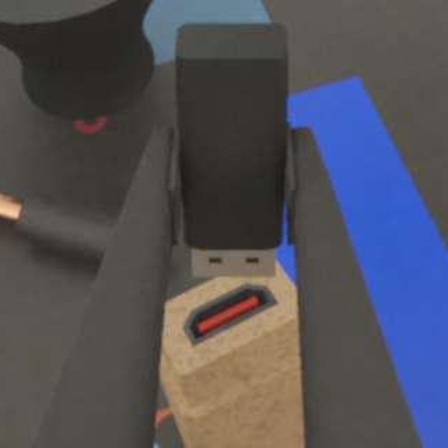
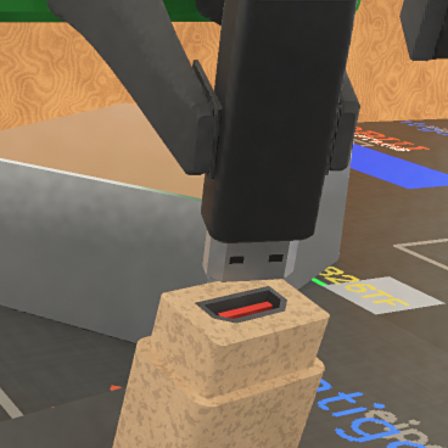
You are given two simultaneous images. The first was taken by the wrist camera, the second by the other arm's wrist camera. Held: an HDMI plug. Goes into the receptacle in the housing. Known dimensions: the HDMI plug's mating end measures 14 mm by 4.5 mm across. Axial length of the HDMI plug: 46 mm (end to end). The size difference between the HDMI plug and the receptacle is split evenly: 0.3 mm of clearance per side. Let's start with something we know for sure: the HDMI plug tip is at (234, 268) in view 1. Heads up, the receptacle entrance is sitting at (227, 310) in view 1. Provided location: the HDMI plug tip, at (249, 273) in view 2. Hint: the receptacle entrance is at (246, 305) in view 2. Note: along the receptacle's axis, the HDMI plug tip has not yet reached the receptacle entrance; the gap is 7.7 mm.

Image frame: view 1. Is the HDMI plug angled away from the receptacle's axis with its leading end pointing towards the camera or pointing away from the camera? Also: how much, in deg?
3° towards
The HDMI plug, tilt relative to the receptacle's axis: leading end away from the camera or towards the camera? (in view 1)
towards
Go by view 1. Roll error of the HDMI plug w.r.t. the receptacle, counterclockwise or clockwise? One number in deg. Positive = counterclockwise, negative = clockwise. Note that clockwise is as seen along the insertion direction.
-26
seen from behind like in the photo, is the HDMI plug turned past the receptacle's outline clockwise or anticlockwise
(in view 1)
clockwise
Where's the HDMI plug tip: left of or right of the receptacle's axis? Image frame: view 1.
right
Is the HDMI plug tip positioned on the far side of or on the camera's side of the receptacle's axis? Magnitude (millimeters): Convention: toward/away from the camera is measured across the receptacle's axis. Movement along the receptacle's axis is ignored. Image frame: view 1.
2 mm to the far side
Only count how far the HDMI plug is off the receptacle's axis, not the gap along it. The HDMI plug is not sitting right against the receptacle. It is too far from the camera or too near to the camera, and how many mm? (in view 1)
Too far from the camera, by 2 mm.
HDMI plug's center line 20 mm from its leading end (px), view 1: (233, 179)
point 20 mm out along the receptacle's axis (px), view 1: (207, 235)
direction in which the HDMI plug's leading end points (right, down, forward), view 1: [0.00, 0.80, 0.60]
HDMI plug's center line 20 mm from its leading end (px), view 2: (266, 161)
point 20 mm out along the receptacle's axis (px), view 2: (278, 196)
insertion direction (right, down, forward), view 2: [-0.20, 0.86, 0.47]
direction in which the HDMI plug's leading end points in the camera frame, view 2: [-0.07, 0.82, 0.57]
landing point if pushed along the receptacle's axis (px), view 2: (237, 314)
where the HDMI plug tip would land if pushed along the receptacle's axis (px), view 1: (241, 296)
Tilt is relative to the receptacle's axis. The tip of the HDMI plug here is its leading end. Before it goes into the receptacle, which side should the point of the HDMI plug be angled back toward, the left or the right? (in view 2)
It should be angled back toward the left.
